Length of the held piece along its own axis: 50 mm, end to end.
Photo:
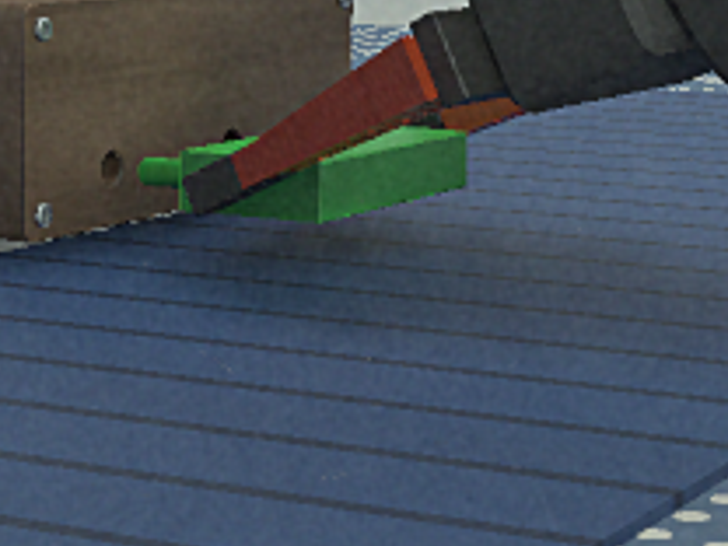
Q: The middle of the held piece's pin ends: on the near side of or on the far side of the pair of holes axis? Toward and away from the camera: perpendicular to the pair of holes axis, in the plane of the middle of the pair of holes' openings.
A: far side
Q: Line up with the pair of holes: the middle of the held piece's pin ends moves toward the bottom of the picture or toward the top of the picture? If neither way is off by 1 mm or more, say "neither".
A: neither
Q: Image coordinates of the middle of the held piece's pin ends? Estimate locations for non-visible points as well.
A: (206,159)
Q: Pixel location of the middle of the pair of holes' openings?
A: (174,156)
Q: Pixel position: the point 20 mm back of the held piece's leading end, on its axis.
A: (281,165)
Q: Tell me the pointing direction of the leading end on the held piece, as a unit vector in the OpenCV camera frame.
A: [-0.87, -0.02, 0.49]
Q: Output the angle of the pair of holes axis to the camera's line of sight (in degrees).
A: 54.2°
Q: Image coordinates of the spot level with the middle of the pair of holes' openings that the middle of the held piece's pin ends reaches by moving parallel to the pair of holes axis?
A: (181,157)
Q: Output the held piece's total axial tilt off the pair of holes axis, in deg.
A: 0.2°
